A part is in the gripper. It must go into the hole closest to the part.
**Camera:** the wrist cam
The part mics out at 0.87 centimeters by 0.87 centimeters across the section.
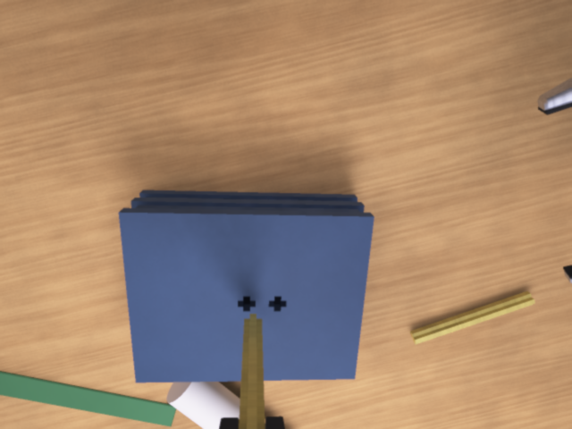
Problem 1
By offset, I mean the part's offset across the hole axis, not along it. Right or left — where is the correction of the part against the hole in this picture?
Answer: Left
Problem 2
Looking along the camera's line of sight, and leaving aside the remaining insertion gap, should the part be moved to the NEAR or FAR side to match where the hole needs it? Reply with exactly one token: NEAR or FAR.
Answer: NEAR
